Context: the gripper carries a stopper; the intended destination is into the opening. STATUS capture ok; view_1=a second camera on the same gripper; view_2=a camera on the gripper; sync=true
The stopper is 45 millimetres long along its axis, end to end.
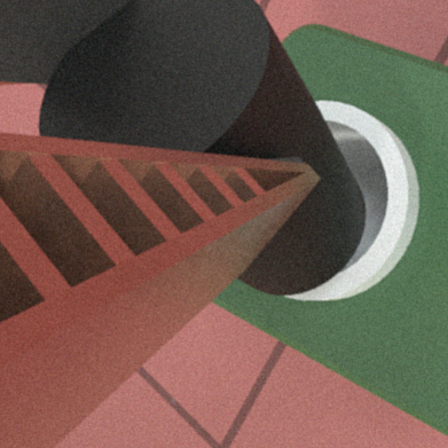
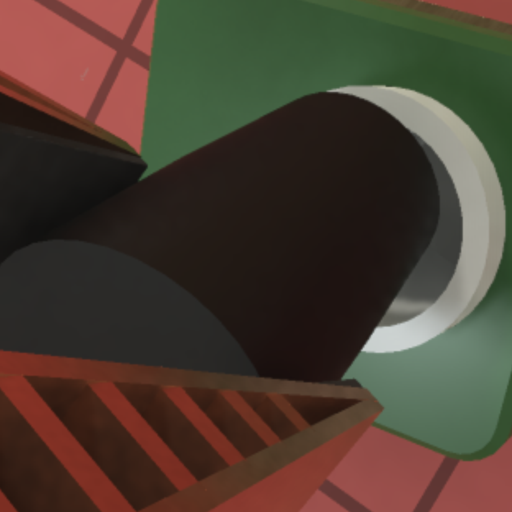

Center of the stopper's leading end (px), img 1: (296, 224)
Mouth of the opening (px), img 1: (313, 197)
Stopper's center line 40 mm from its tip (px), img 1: (174, 96)
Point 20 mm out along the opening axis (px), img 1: (256, 182)
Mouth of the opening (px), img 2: (364, 223)
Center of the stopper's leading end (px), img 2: (348, 188)
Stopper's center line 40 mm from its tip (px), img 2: (162, 358)
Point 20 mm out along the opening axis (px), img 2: (282, 244)
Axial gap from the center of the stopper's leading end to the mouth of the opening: 4 mm
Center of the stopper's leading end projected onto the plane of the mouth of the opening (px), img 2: (364, 185)
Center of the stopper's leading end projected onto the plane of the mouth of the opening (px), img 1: (307, 225)
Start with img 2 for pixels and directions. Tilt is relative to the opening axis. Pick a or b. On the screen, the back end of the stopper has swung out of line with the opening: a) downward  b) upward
a
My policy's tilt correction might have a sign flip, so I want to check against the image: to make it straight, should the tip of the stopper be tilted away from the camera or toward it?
The tip should be tilted away from the camera.
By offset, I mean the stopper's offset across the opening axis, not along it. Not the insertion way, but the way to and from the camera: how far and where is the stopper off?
1 mm too close to the camera
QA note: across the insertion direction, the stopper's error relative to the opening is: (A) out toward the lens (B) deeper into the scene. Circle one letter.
A
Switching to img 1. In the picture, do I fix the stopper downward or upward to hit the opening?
Fix it upward in the picture.
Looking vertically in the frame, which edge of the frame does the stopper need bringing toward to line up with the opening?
The top edge
